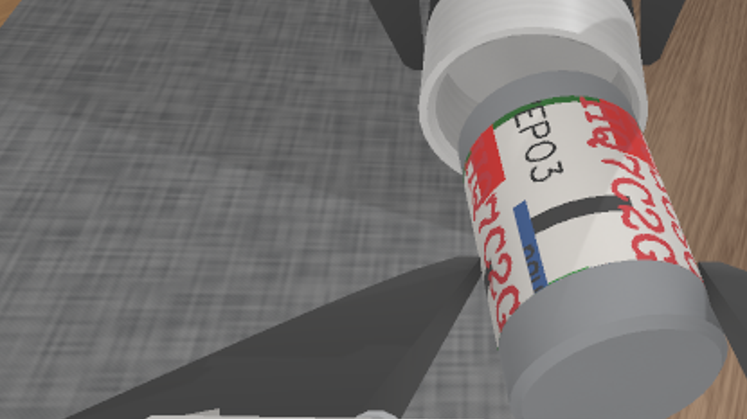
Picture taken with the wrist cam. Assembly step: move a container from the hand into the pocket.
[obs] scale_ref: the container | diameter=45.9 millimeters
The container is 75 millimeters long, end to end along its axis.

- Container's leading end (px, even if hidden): (546, 134)
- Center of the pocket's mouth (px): (535, 118)
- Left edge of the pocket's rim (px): (435, 120)
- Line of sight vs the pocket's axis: 44 degrees
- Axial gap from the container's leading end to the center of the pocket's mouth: 4 mm
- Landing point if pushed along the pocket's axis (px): (546, 124)
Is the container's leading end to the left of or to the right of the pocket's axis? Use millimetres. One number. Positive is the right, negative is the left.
3
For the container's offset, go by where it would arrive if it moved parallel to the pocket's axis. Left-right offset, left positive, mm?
-3 mm
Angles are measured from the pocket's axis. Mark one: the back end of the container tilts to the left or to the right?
right
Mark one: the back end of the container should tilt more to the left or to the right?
left
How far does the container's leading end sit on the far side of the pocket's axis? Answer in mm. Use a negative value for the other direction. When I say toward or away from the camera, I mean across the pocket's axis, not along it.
2
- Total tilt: 11 degrees
